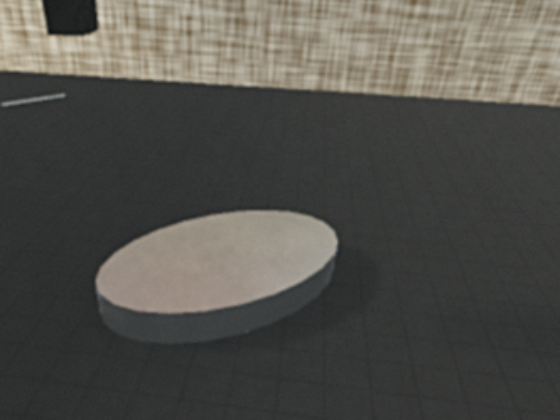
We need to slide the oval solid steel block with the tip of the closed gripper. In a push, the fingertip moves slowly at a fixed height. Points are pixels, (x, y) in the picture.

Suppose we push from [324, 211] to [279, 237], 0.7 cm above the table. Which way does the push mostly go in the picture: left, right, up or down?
left

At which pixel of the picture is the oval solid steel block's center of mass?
[224, 268]

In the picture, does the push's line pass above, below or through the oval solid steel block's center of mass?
Through it

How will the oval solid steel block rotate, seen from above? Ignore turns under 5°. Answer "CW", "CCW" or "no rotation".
no rotation
